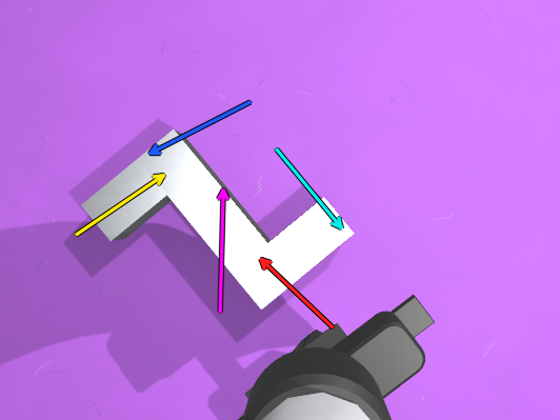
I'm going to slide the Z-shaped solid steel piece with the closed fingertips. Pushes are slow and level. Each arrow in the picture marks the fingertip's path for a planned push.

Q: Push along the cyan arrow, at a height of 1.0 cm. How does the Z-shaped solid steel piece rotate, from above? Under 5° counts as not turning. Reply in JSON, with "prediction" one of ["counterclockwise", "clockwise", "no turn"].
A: {"prediction": "clockwise"}
